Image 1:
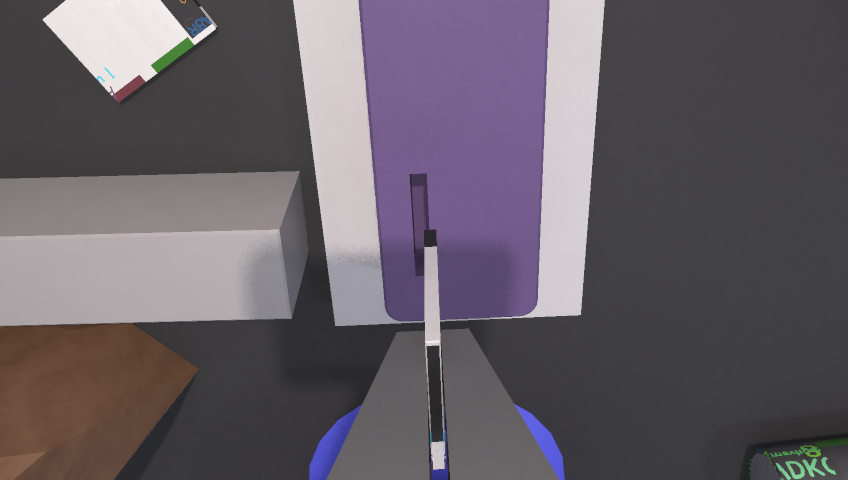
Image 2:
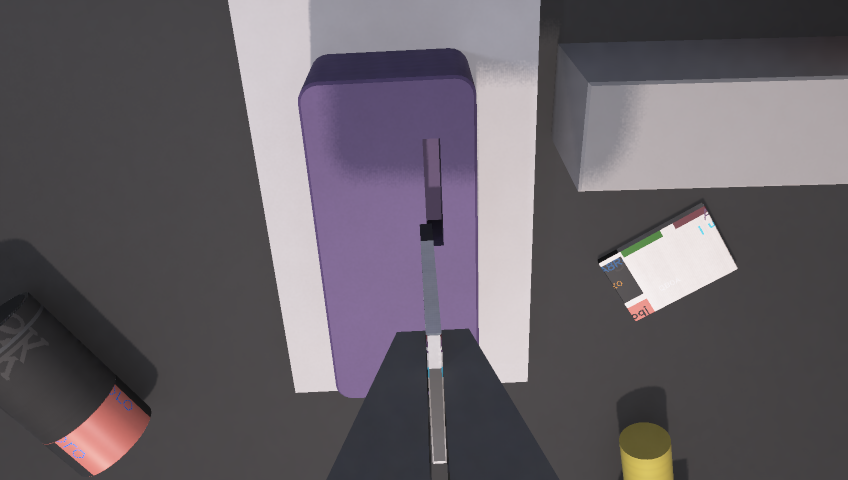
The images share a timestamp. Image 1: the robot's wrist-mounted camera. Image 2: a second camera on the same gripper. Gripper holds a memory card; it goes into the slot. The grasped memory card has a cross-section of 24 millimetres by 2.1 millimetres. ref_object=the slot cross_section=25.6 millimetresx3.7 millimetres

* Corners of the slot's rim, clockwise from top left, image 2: (422, 139), (440, 138), (443, 245), (427, 246)
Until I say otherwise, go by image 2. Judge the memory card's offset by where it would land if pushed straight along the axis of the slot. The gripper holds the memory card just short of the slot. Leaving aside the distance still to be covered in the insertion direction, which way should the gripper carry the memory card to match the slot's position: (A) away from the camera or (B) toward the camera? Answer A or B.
B
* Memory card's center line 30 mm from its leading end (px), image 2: (436, 393)
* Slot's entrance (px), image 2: (433, 194)
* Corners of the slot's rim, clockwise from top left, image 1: (409, 174), (426, 173), (431, 275), (415, 276)
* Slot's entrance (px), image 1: (420, 226)
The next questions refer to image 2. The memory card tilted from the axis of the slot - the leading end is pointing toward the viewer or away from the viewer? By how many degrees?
0°
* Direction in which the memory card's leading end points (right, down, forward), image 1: [0.00, -0.48, 0.88]
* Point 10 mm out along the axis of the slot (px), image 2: (435, 215)
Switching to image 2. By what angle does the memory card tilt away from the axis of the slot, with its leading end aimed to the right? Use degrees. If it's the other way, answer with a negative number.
-1
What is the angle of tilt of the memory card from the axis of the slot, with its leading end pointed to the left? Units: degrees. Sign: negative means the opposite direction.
1
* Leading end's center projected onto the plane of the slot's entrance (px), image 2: (425, 208)
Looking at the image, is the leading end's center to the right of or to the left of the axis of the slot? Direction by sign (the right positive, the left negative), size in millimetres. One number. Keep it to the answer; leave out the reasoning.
-2
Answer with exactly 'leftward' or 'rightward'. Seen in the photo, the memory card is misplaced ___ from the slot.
leftward
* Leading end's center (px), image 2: (428, 282)
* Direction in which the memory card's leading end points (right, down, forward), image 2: [-0.03, -0.48, 0.88]
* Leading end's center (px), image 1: (432, 287)
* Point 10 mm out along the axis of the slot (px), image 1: (421, 249)
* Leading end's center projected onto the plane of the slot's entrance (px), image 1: (429, 213)
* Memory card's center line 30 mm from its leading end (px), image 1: (435, 400)
